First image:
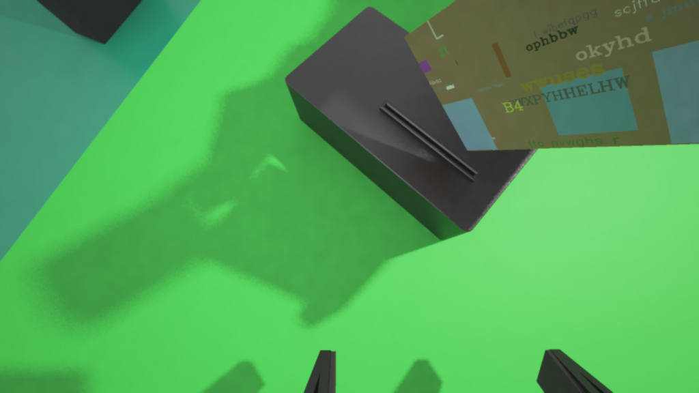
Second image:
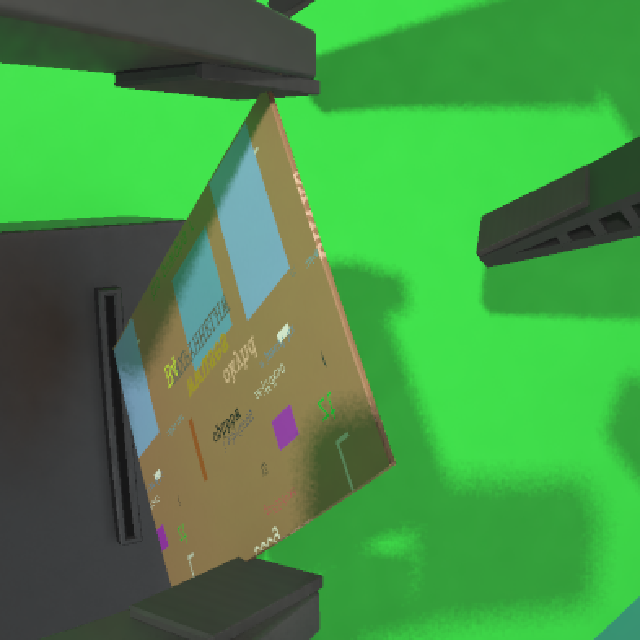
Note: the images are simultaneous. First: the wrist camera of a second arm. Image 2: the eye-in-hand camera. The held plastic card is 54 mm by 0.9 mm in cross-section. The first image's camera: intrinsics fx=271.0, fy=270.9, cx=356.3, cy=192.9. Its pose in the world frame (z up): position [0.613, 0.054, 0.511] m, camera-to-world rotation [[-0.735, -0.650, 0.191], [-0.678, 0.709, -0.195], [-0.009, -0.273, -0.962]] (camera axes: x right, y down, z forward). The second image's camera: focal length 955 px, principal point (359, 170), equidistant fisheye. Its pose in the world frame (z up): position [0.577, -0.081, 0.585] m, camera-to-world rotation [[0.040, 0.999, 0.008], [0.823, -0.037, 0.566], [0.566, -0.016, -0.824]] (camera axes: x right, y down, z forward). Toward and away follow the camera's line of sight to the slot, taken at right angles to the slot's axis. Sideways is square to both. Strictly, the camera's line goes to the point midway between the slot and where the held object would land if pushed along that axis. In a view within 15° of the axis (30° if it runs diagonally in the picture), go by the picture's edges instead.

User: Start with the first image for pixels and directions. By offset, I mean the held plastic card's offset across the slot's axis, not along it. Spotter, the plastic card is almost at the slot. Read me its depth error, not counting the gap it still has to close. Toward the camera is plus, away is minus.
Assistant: -5.1 mm
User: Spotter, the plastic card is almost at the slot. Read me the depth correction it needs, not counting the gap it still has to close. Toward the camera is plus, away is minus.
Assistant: +5.1 mm
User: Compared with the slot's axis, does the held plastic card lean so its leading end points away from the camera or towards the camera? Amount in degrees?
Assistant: 9.0 deg away
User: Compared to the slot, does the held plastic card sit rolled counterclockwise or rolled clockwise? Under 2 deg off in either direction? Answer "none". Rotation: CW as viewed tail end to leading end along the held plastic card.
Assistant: Clockwise
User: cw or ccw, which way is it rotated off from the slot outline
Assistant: cw
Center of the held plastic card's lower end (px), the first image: (439, 98)
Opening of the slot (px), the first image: (428, 138)
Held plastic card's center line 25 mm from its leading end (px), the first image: (491, 83)
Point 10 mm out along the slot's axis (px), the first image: (434, 127)
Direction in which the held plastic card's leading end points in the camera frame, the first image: [-0.41, -0.12, 0.91]
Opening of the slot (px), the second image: (120, 420)
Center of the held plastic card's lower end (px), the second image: (143, 472)
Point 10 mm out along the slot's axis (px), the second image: (136, 431)
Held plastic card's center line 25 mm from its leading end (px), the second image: (180, 429)
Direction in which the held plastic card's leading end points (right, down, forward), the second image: [-0.44, 0.56, 0.70]
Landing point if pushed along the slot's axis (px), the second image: (105, 445)
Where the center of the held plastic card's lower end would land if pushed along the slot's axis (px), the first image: (425, 126)
